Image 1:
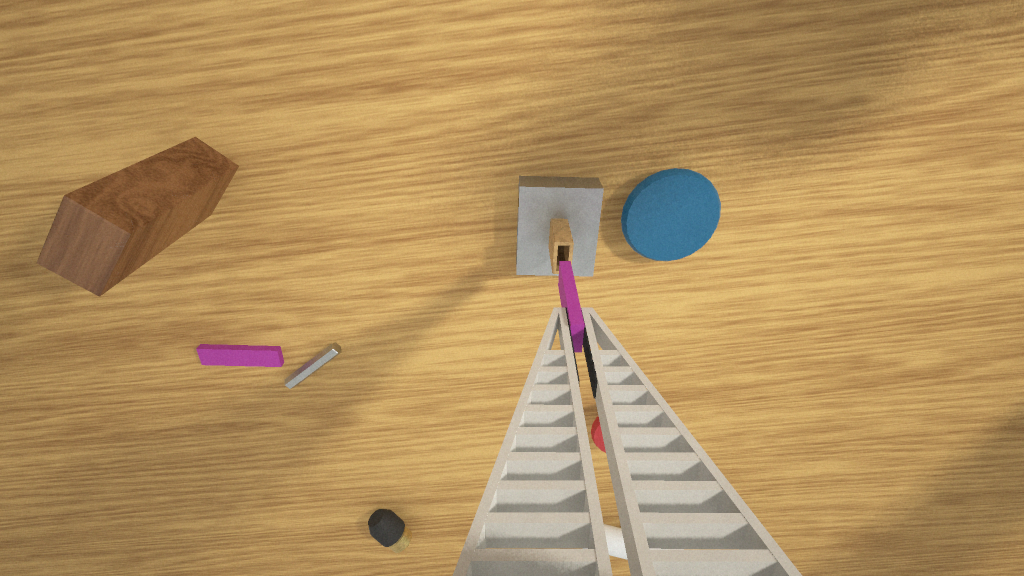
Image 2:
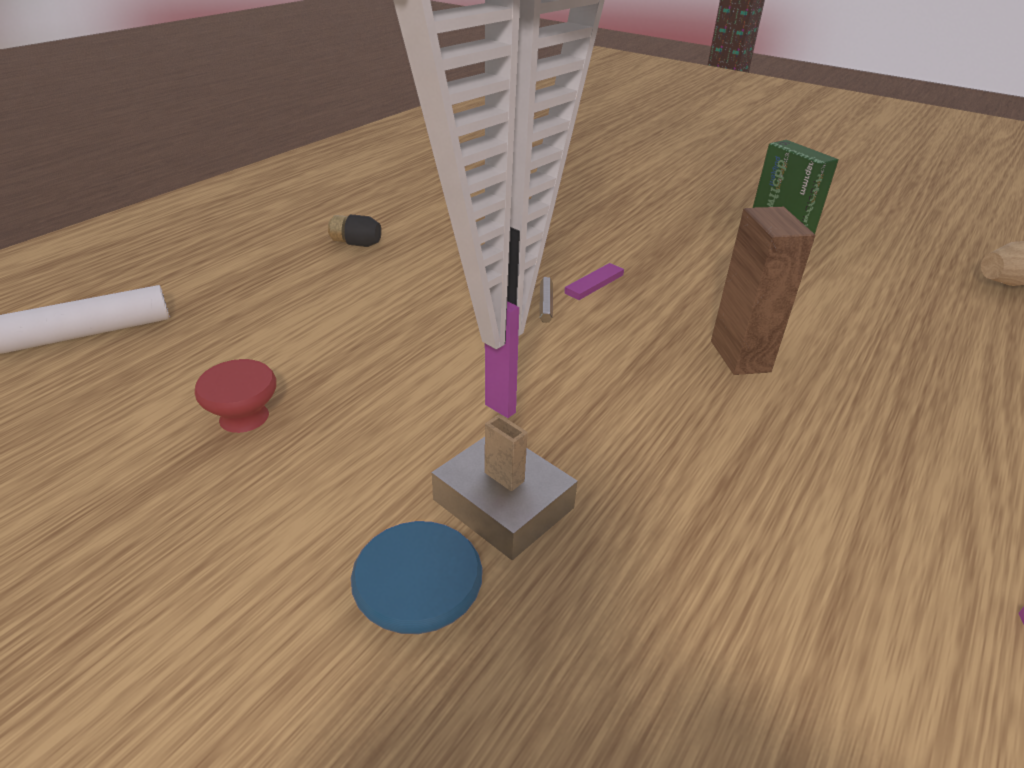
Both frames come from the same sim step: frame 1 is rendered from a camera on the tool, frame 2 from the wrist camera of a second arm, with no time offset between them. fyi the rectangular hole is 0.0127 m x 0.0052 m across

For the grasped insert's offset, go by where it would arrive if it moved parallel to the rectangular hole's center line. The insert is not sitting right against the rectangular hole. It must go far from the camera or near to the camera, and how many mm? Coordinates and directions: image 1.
Near to the camera, by 3.3 mm.
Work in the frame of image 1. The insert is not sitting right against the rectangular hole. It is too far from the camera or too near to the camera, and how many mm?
Too far from the camera, by 3.3 mm.
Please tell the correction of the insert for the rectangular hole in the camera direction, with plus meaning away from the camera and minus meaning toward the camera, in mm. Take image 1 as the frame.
-3.3 mm
